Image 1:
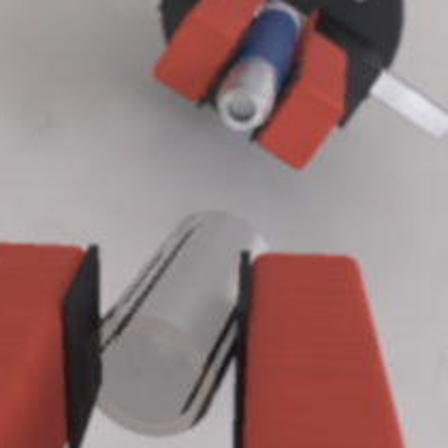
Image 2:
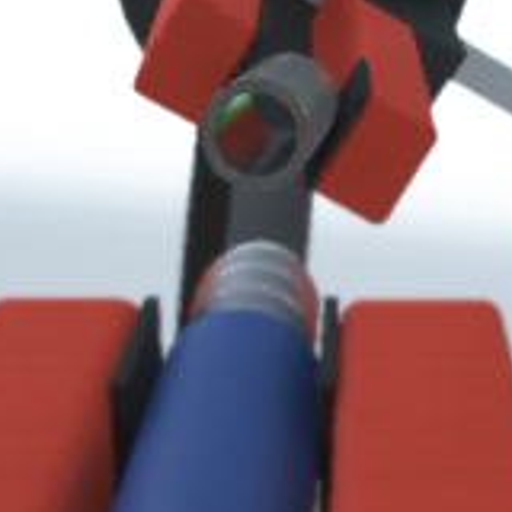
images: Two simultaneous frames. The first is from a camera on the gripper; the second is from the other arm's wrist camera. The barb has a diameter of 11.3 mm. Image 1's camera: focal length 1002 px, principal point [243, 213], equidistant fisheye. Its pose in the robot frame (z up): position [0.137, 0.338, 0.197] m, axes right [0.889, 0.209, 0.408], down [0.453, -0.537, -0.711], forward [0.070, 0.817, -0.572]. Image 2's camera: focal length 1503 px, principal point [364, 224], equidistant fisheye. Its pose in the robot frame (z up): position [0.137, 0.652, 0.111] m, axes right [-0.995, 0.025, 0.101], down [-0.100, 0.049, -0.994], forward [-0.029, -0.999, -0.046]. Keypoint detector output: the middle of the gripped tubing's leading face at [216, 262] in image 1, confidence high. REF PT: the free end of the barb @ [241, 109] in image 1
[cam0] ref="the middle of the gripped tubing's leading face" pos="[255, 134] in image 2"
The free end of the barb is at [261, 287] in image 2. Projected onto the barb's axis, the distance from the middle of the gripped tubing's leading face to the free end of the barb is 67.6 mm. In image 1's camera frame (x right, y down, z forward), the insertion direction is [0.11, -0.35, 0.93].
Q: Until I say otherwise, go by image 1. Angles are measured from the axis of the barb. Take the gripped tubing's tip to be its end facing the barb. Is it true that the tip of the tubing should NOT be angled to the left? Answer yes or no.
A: no
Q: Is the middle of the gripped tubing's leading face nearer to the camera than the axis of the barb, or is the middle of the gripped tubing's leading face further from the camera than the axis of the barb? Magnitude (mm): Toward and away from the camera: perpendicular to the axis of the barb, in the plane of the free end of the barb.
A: Further, 2.2 mm
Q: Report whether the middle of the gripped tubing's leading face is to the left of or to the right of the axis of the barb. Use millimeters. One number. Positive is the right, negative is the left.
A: 4.9
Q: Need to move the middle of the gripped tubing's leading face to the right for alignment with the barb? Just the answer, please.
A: No
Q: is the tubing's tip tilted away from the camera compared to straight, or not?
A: no
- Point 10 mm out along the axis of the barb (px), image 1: [236, 122]
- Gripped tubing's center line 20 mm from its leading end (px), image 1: [176, 328]
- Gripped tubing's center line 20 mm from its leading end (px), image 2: [277, 113]
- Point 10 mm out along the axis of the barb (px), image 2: [268, 254]
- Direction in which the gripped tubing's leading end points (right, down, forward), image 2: [-0.09, 0.22, -0.97]
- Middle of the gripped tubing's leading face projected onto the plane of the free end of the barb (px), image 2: [205, 297]
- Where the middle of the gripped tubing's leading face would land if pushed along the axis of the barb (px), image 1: [261, 127]
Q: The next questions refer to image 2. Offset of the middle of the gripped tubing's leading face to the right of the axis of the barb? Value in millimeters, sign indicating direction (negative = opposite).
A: -4.8
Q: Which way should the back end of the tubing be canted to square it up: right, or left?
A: It should be canted left.
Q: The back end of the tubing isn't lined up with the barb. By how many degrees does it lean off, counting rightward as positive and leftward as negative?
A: +6°
